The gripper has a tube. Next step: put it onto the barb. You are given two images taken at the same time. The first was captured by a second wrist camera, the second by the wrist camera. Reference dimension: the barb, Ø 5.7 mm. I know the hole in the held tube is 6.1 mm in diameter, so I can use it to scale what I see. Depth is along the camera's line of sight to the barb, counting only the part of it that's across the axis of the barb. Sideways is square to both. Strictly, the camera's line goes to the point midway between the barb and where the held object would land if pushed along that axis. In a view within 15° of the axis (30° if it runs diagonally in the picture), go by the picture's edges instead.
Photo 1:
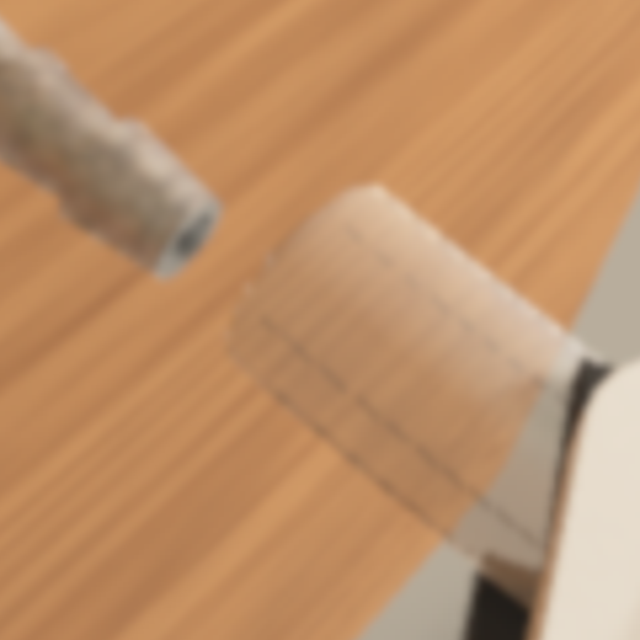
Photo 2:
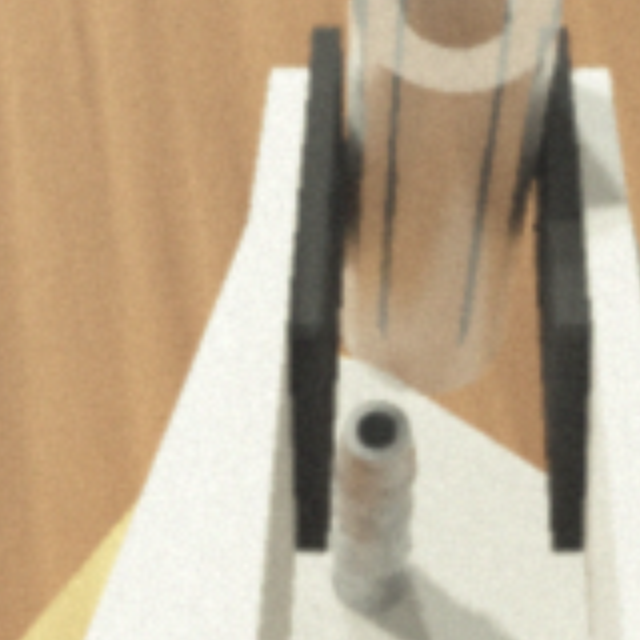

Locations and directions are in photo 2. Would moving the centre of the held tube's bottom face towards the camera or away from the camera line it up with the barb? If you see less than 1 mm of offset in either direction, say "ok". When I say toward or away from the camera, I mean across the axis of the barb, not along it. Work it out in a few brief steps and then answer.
Photo 2: leading end at (423,317), barb at (377,430)
Photo 1: leading end at (304,273), barb at (189,240)
Let g be the gap along the axis, d the offset away from photo 2's camera, and s the offset to the right in photo 2
s ≈ 2.6 mm
In photo 2 it looks 7.4 mm out along the axis: 0.46 g + 0.89 d - 0.02 s = 7.4
In photo 1 it looks 5.3 mm out along the axis: 0.95 g + 0.24 d + 0.19 s = 5.3
Solving: g = 3.4 mm, d = 6.6 mm
=> towards
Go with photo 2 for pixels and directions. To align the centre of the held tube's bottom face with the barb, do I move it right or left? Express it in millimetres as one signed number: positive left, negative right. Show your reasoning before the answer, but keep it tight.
Leading end at (423,317), barb at (377,430)
Gap along the axis ≈ 3.3 mm
Pushed straight on, it lands at (422,342)
Its miss has a component of 39.4 px right
Scale that way ≈ 15.09 px/mm
Offset = 39.4 / 15.09 = 2.6 mm
=> 2.6
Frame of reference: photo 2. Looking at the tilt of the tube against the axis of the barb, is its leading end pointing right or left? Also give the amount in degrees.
1 deg left
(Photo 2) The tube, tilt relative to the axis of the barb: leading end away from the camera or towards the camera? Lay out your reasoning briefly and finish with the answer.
Leading end at (423,317)
30 mm back along its center line: (446,99)
If it were straight, that would be at (443,50)
The difference has a component of 46.4 px towards the camera
At about 14.48 px/mm, that's 46.4 / 14.48 = 3.2 mm
Its rear end leans asin(3.2 / 30) = 6° that way, so its leading end points away from the camera
=> away
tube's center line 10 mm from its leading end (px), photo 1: (464,404)
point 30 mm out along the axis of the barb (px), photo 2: (389,178)
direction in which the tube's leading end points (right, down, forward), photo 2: [-0.05, 0.56, 0.83]
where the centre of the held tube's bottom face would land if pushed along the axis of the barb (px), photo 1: (250,233)
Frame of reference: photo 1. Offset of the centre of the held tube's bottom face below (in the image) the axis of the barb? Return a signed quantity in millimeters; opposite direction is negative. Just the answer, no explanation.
-2.0
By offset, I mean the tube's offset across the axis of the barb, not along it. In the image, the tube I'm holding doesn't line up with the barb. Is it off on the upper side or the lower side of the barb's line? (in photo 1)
upper
